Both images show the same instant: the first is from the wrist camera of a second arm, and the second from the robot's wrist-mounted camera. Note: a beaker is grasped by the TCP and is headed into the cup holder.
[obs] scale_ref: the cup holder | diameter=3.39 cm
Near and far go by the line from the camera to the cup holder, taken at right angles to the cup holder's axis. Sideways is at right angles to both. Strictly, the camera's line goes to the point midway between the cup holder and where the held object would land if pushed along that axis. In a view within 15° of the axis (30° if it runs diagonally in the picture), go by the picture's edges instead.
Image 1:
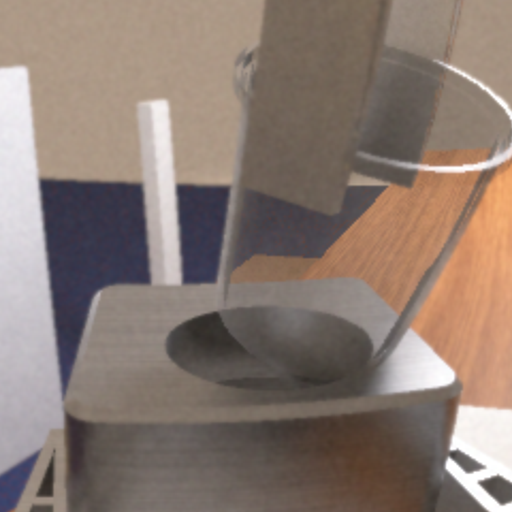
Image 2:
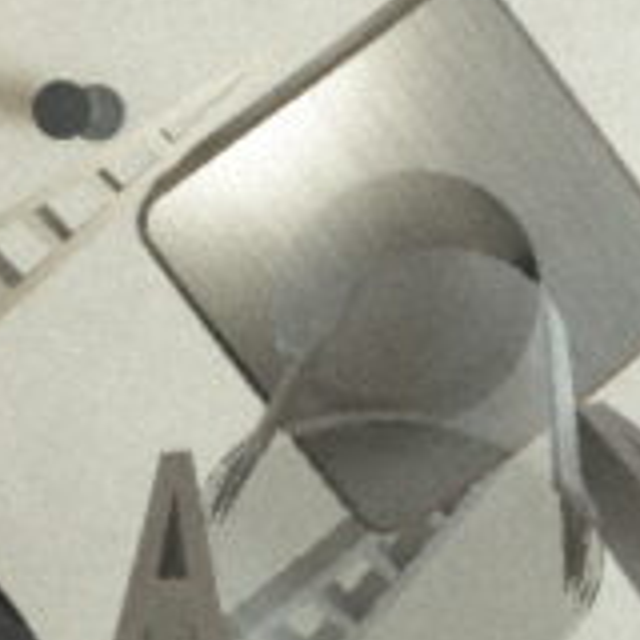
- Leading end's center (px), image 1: (311,304)
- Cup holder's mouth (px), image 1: (269,342)
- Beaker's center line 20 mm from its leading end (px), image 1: (347,202)
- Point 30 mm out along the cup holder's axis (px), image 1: (276,159)
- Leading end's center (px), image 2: (437,357)
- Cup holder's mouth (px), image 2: (408,302)
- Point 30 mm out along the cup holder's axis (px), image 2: (452,358)
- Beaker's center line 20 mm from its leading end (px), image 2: (416,459)
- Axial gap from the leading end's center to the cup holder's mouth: 6.7 mm
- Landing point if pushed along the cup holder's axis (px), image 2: (428,345)
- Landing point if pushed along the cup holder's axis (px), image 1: (308,343)
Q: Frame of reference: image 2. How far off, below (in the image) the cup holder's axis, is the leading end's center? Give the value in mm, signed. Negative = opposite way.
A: 5.7
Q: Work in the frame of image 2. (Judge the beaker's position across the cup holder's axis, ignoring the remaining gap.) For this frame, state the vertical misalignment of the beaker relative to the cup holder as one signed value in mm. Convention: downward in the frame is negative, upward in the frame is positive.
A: -5.7 mm
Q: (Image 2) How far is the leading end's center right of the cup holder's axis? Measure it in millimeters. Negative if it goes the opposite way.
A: 2.6
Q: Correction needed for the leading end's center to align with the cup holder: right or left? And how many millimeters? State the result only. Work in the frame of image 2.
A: 2.6 mm left
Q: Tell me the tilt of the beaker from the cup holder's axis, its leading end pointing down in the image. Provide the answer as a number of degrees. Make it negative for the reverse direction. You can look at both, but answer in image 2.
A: -19.8
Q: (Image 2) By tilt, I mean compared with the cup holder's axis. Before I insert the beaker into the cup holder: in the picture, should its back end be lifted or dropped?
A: Lifted
